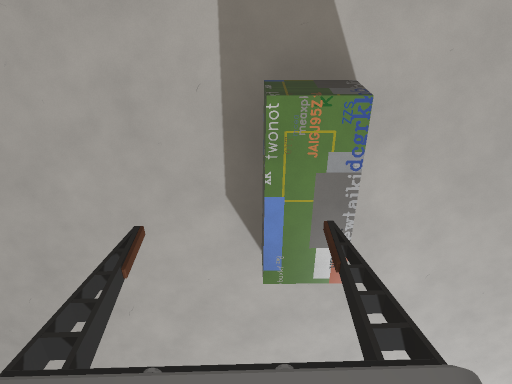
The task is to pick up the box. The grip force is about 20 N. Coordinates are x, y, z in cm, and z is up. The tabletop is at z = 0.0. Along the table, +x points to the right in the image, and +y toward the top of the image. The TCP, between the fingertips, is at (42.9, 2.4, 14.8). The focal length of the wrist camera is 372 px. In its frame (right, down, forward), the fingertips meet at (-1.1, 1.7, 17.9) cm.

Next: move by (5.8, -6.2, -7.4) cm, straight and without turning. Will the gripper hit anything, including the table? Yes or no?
No

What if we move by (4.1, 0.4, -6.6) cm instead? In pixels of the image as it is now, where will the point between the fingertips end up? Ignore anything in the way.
(302, 162)

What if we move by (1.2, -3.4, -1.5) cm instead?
(258, 261)
